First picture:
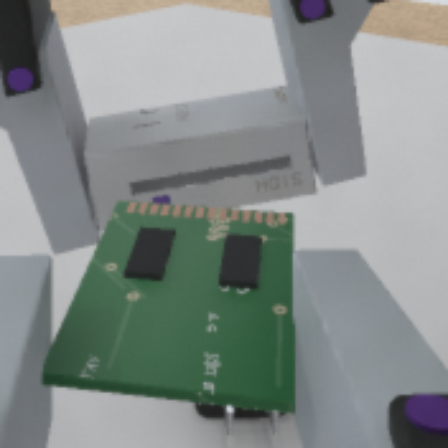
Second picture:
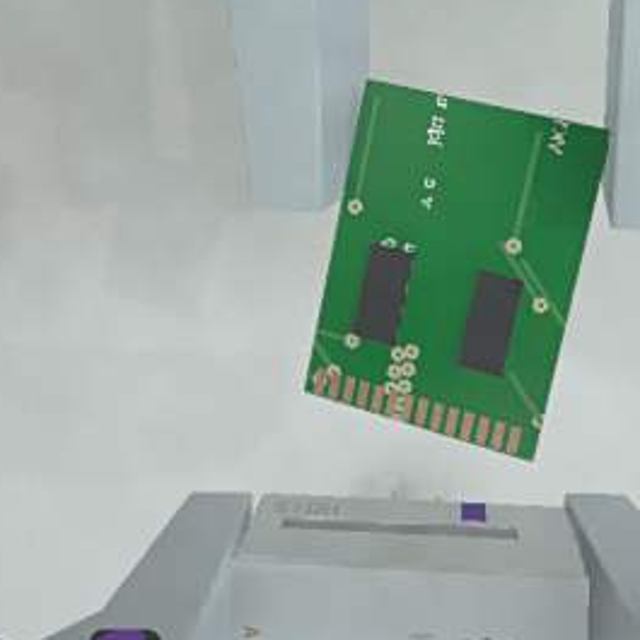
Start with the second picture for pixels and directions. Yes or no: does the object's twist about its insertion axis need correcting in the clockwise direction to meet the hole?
No

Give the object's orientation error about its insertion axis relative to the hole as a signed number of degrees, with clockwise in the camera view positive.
8°

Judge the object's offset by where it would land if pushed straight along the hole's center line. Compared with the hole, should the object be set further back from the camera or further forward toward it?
Further back

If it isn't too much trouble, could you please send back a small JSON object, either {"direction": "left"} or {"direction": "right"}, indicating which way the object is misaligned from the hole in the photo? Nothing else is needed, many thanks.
{"direction": "right"}

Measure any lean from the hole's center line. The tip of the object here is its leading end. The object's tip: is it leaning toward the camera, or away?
away

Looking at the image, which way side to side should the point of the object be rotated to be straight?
Right

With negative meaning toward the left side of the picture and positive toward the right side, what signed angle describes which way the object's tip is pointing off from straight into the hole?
-11°

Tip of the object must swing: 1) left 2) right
2
